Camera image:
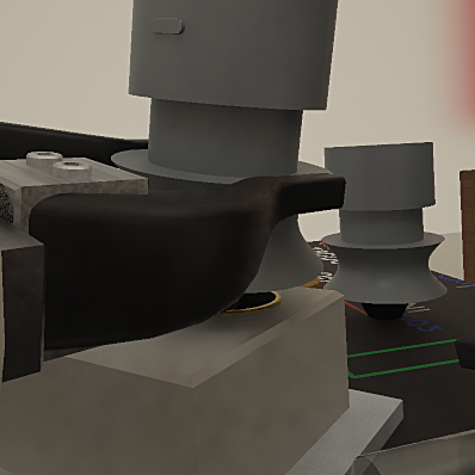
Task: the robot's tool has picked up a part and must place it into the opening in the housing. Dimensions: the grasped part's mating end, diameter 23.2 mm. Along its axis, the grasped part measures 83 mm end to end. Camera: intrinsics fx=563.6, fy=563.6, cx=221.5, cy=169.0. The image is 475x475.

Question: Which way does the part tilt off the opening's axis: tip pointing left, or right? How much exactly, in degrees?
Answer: 7.5° left
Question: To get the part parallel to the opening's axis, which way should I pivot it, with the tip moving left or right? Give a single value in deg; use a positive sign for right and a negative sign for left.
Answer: 7.5
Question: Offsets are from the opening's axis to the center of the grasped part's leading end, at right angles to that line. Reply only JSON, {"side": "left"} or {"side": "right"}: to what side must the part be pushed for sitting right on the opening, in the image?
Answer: {"side": "right"}
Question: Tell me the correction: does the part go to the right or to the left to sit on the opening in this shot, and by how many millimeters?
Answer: To the right, 6.1 millimeters
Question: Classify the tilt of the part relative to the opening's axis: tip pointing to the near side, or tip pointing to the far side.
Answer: far side
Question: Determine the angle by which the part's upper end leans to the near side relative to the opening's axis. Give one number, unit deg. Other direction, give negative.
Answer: 7.4
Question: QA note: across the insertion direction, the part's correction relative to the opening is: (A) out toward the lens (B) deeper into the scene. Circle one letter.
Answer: B
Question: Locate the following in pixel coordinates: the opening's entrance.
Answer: (233, 297)
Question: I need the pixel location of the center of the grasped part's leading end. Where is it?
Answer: (211, 299)
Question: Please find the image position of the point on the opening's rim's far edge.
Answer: (231, 287)
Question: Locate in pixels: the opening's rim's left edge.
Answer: (190, 300)
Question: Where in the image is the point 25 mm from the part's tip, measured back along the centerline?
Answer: (218, 210)
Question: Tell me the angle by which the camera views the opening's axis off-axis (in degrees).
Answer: 75.3
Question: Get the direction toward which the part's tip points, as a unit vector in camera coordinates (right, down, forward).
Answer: [-0.08, 0.98, 0.16]
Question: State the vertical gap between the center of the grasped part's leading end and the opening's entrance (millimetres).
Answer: 1.7
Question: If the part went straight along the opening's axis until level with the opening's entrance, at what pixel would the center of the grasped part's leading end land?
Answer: (211, 305)
